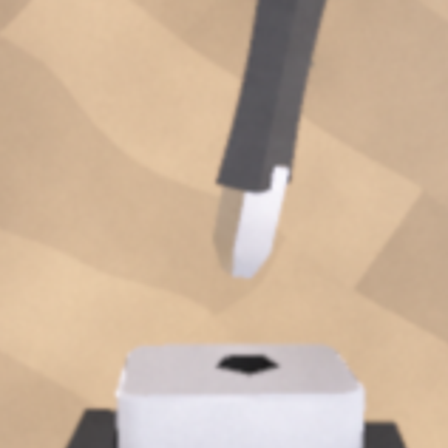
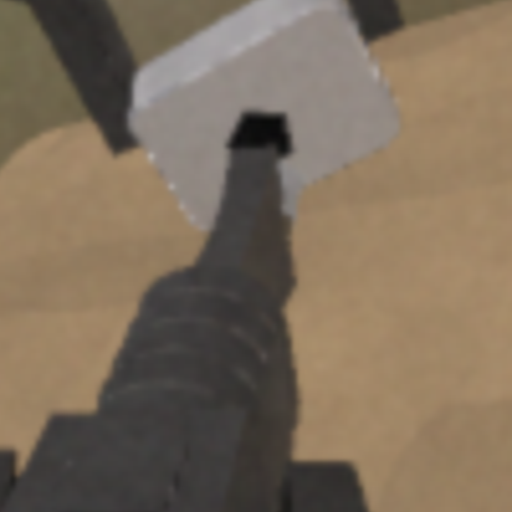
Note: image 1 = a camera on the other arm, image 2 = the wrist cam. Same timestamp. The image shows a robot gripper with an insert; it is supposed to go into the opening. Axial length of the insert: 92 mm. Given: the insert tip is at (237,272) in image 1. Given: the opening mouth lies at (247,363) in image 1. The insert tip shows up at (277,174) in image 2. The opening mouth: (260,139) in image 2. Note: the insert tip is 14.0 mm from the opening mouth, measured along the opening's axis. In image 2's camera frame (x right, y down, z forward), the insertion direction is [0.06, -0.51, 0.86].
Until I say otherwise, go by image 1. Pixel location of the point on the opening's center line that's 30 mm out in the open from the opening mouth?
(250,158)
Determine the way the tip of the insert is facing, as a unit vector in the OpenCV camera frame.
[-0.19, 0.92, 0.36]
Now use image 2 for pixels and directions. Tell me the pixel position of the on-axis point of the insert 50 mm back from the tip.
(211,389)
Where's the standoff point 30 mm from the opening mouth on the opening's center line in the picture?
(275,236)
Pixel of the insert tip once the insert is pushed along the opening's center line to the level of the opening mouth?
(270,134)
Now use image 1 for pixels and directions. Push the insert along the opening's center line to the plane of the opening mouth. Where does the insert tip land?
(236,363)
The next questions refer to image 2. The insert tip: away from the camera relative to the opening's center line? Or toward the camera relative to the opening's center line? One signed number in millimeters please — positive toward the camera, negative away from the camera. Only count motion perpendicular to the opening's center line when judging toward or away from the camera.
0.6
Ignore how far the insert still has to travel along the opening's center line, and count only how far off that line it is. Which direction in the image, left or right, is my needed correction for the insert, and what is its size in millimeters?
Left, 1.5 mm
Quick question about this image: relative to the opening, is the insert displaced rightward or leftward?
It's displaced rightward.
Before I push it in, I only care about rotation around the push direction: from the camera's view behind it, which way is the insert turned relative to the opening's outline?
Clockwise
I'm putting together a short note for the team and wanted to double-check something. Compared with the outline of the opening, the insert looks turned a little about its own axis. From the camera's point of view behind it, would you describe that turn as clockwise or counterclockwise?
Clockwise
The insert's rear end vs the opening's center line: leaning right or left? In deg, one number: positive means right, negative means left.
-11
